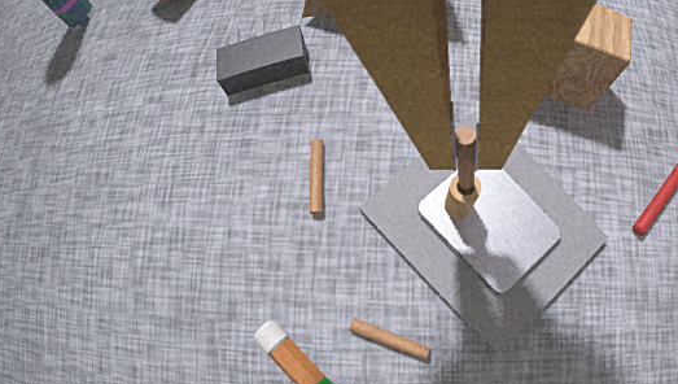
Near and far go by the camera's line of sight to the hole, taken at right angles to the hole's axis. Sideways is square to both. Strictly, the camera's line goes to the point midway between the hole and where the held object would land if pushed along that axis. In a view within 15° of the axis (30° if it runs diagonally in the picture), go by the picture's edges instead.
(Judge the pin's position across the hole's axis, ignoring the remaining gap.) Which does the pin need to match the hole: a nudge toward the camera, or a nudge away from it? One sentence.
It needs a nudge toward the camera.
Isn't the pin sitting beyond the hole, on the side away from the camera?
Yes
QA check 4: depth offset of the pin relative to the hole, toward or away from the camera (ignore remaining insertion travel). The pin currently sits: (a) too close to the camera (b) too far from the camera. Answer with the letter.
b
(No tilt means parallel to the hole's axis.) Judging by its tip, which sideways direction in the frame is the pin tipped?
Right
